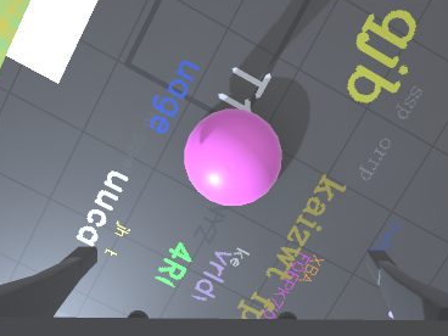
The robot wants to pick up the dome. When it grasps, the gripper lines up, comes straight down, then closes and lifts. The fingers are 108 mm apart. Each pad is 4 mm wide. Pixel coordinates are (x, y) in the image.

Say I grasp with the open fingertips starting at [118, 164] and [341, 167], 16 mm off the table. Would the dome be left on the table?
Yes.
